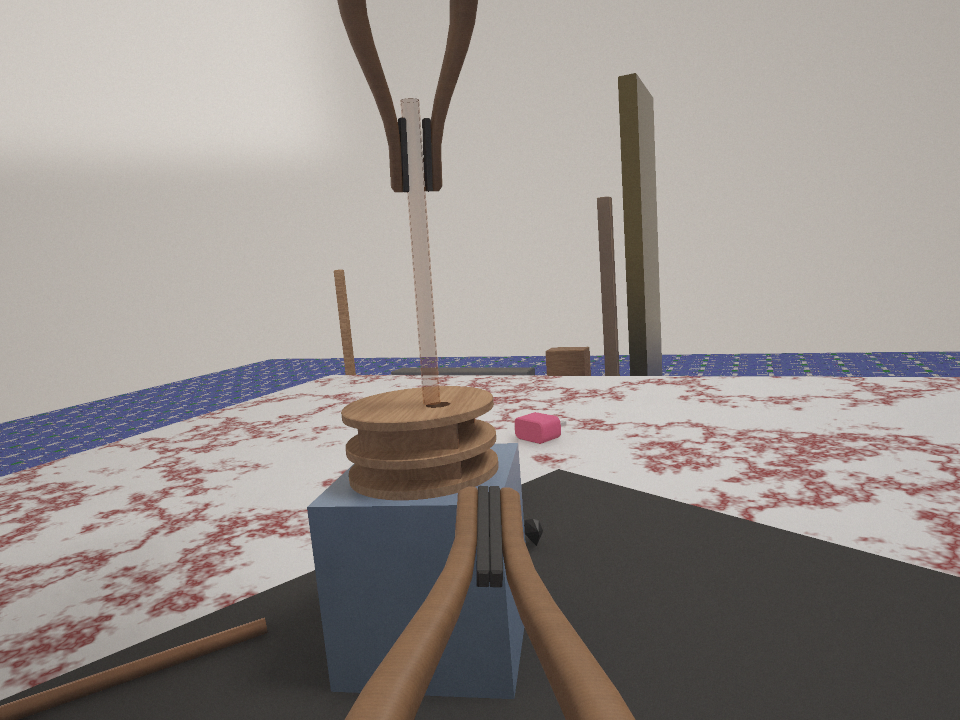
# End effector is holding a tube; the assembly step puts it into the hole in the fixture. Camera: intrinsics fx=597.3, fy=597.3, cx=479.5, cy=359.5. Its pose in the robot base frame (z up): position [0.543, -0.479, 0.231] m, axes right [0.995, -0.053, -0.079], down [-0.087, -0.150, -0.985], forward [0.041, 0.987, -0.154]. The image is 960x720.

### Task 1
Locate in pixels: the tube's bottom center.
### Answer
[431, 402]

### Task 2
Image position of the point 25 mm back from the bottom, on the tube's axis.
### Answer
[427, 348]

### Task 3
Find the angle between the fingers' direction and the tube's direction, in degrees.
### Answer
7.8

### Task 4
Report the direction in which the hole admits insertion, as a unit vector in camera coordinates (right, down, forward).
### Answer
[0.08, 0.98, 0.15]

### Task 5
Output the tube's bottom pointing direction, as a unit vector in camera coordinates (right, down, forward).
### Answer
[0.06, 0.98, 0.19]

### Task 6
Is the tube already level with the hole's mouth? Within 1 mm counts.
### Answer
yes

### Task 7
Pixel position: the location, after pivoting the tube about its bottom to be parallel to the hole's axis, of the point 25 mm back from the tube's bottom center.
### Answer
[426, 348]

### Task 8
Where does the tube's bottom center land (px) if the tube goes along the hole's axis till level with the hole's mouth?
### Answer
[431, 404]

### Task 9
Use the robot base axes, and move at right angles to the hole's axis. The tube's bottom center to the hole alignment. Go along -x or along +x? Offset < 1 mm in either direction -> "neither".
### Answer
+x

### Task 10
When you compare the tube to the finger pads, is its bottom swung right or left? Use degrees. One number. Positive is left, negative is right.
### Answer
0.5

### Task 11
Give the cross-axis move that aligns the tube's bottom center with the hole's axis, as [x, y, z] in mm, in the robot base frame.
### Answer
[2.9, -2.0, 0.0]

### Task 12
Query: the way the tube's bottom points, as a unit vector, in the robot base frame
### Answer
[-0.02, 0.04, -1.00]

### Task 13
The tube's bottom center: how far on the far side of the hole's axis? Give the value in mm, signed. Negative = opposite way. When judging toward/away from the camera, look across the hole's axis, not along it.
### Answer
2.1

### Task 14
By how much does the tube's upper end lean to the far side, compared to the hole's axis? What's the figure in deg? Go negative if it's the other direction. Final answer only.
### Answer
-2.2

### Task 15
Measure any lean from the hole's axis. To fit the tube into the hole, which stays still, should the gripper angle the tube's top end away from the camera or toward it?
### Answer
Angle the top end 2.2 degrees away from the camera.

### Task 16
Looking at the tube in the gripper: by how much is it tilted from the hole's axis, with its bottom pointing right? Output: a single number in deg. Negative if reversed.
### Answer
-1.2

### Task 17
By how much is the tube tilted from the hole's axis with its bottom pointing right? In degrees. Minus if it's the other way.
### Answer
-1.2

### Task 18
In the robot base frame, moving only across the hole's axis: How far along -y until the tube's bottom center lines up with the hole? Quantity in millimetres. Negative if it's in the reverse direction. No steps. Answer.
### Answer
2.0
